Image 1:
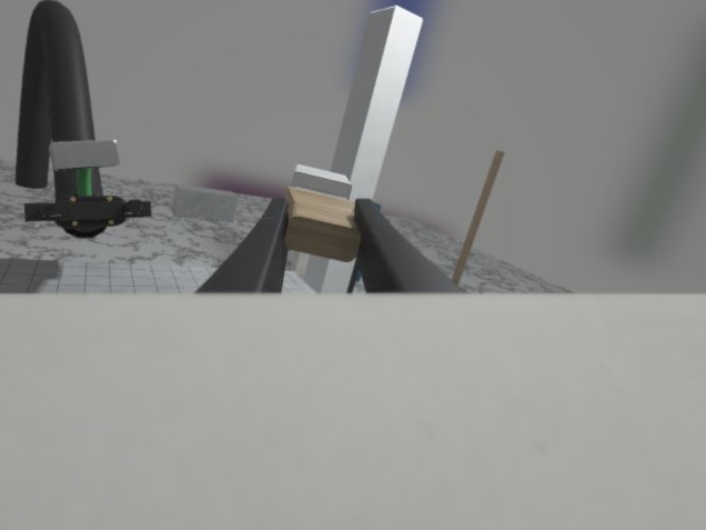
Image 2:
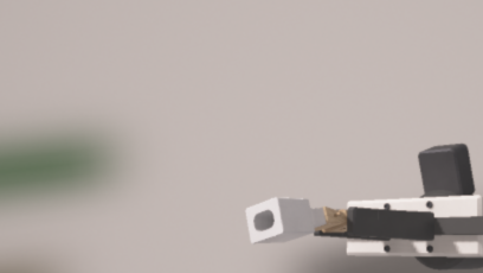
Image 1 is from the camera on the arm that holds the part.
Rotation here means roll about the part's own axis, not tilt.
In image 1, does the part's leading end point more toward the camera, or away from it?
away
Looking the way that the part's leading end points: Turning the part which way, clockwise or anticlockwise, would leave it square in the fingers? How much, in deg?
14 deg anticlockwise
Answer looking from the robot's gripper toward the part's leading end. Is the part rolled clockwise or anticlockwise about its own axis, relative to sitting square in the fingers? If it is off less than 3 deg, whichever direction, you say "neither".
clockwise
